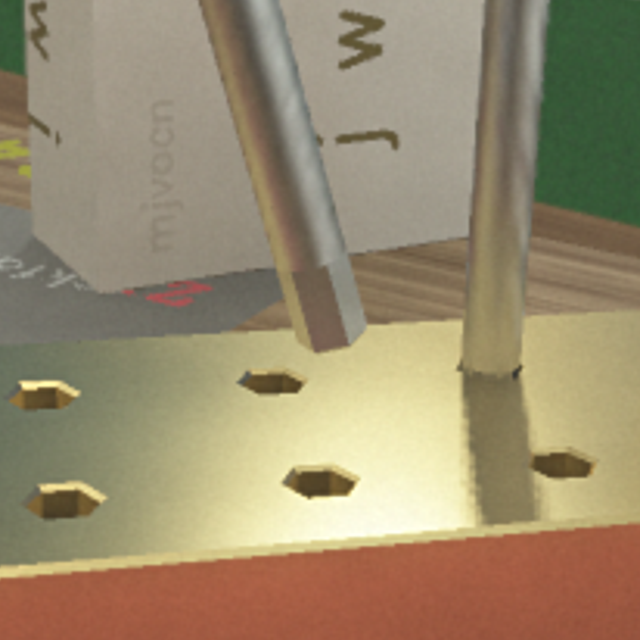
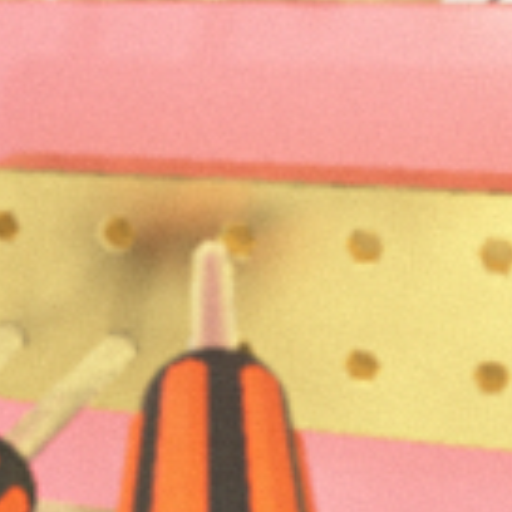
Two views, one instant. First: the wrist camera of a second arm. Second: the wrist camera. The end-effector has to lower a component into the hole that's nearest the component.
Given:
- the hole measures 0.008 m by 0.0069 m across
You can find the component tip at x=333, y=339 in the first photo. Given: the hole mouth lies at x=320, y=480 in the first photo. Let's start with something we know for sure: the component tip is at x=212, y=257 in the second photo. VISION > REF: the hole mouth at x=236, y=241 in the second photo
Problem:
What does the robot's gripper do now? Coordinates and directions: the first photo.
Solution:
Tilt the component's tail end 16.0° right and 3.6° away from the camera, pivoting on its tip. Twist it 14.7° counterclockwise, as seen from its tail end. Shift the component 1 mm left and 1 mm away from the camera. Then slide it straight in.
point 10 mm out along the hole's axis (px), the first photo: x=323, y=398
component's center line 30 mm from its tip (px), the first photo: x=259, y=75
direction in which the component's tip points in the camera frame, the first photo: [0.23, 0.86, 0.45]
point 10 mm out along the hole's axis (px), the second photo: x=224, y=253
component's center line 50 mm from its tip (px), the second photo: x=213, y=341
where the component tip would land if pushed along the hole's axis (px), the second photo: x=234, y=235
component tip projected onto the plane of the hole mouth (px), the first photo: x=328, y=485
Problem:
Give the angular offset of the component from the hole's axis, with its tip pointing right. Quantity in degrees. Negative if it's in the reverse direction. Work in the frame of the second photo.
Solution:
-16.4
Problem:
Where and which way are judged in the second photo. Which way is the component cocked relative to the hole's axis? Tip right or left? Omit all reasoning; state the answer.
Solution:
left
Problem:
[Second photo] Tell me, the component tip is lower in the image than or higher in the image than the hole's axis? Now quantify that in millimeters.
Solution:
higher, 1 mm
